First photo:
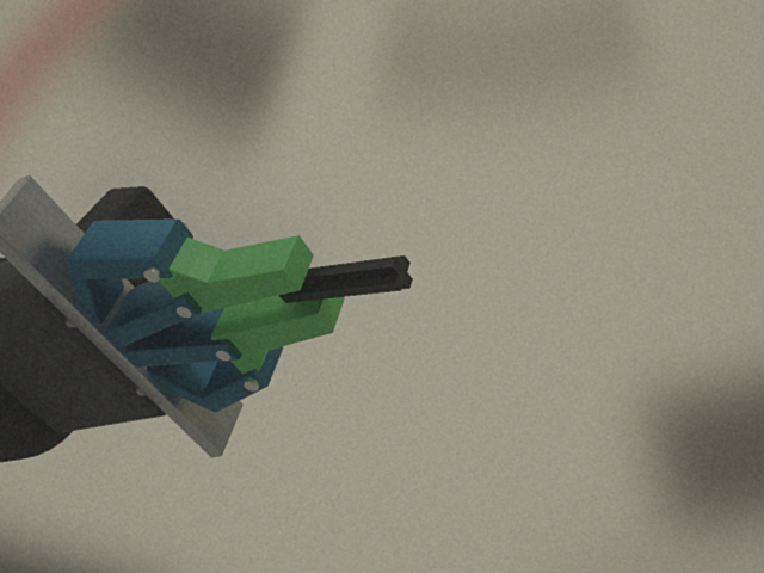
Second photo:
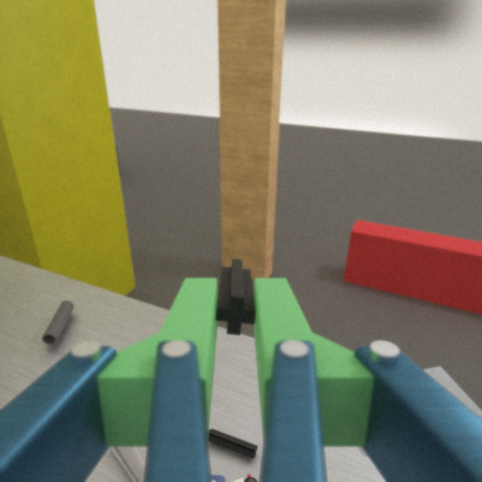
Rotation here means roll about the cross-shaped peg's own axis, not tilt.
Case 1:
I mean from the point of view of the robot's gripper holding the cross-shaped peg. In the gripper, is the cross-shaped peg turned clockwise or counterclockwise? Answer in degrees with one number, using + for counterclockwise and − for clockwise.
-6

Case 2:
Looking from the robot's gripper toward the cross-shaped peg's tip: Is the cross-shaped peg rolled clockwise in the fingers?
Yes
